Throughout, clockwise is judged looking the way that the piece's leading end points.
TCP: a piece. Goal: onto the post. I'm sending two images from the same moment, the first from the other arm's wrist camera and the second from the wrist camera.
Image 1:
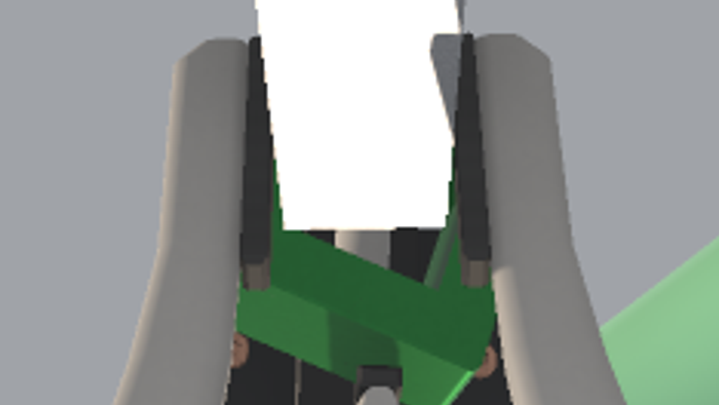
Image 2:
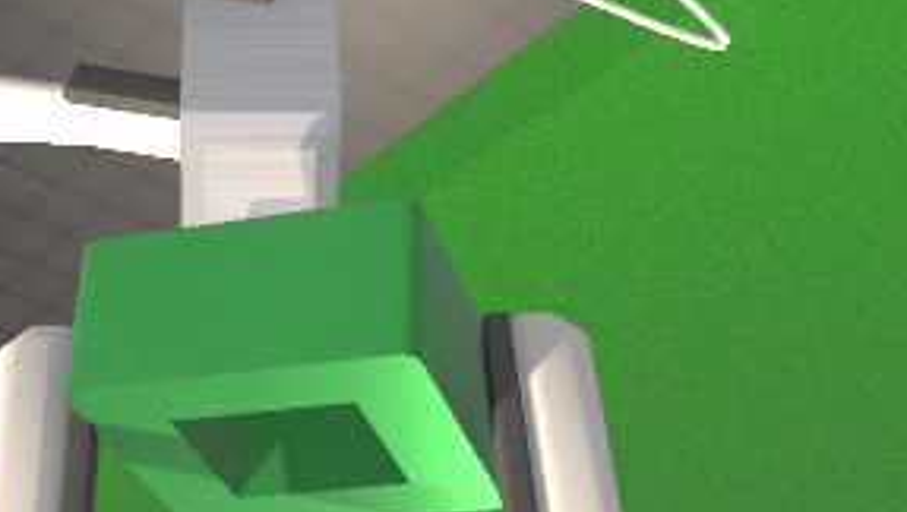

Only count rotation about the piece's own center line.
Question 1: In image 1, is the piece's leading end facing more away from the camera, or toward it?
toward

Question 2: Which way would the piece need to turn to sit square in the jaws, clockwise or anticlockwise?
clockwise
